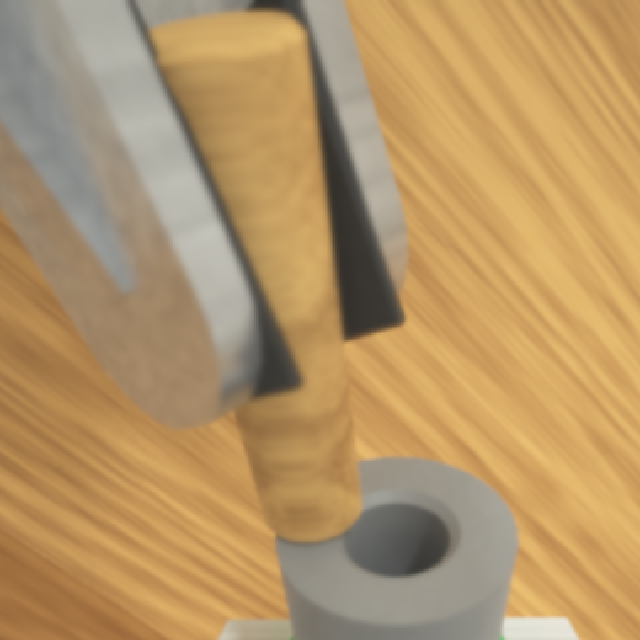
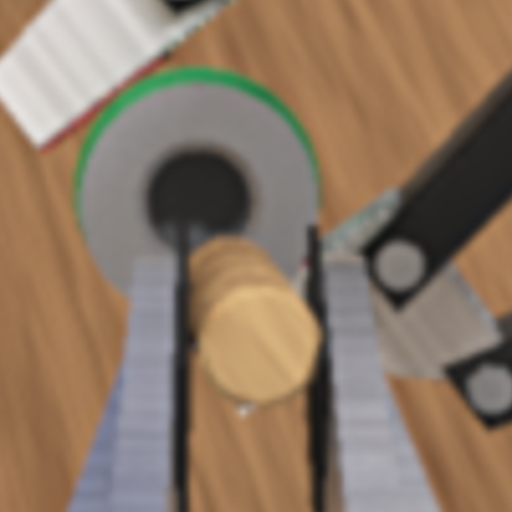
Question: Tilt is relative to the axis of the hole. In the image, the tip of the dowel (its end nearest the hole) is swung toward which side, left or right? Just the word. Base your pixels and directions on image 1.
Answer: right

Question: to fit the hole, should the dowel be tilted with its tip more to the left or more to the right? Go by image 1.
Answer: left

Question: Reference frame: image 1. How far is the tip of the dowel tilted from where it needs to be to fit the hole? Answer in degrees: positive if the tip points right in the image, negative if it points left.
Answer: +2.8°

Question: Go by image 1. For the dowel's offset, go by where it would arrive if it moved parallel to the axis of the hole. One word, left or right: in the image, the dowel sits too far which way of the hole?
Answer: left

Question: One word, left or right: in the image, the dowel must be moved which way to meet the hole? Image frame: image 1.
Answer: right

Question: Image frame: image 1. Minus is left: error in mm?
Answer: -6.9 mm

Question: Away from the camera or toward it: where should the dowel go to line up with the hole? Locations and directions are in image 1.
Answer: Toward it

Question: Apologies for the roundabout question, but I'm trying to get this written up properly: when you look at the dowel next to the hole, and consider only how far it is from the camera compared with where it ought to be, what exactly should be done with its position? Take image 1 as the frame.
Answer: Move it closer to the camera
